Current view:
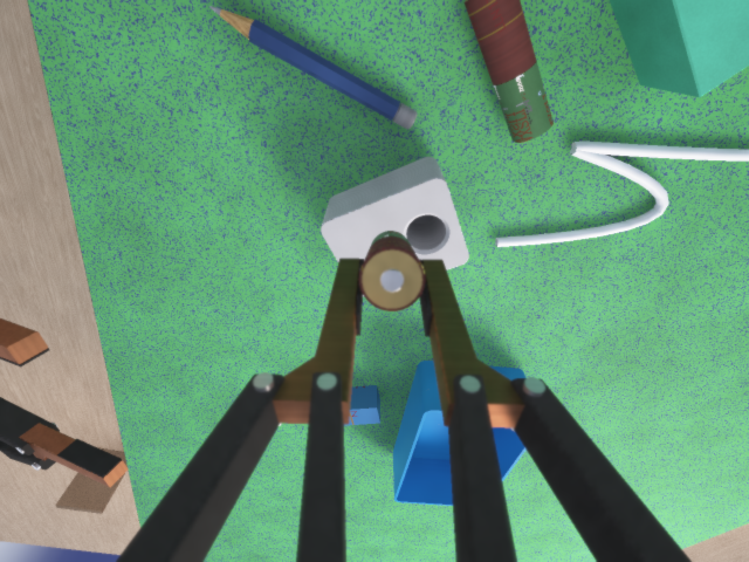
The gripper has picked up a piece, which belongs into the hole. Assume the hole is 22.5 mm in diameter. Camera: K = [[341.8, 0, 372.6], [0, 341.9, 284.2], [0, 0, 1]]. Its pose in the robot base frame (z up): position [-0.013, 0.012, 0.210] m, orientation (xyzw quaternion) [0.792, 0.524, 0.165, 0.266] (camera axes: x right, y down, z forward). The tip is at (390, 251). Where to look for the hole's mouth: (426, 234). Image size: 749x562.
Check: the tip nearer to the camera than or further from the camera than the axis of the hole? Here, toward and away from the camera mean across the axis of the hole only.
Nearer
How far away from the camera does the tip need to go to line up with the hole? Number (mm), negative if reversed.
5
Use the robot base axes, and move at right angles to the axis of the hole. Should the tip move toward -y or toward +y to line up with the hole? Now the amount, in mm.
+y, 19 mm
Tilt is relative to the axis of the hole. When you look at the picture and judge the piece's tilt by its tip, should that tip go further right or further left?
The tip should go further right.
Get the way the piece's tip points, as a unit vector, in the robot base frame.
[0.38, -0.13, -0.92]
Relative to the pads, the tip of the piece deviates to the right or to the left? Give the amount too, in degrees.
Right, 2 deg
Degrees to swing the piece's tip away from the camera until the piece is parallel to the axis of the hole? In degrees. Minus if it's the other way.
-23
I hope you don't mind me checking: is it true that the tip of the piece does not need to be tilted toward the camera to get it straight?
No
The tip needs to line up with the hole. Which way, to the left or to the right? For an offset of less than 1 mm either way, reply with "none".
Right
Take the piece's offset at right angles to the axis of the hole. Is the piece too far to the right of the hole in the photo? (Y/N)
N
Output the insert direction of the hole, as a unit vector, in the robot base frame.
[0.00, 0.00, -1.00]
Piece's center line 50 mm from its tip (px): (391, 268)
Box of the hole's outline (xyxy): [406, 216, 446, 251]
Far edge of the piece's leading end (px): (393, 270)
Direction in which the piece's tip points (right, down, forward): [0.04, -0.22, 0.97]
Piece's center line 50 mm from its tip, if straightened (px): (393, 316)
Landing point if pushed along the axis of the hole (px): (389, 232)
